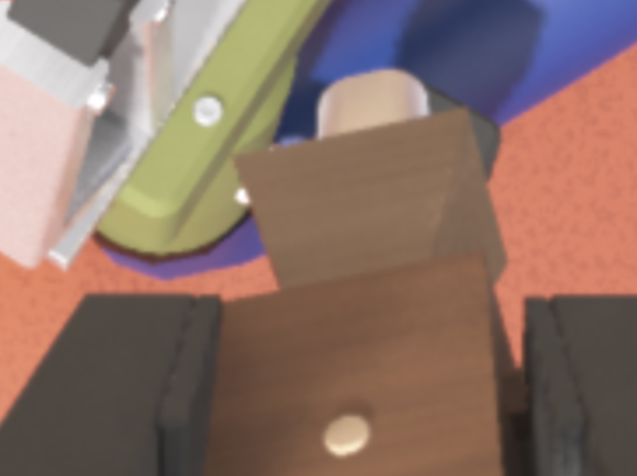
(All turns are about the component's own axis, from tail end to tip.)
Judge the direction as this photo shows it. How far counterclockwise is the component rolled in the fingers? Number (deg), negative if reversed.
14
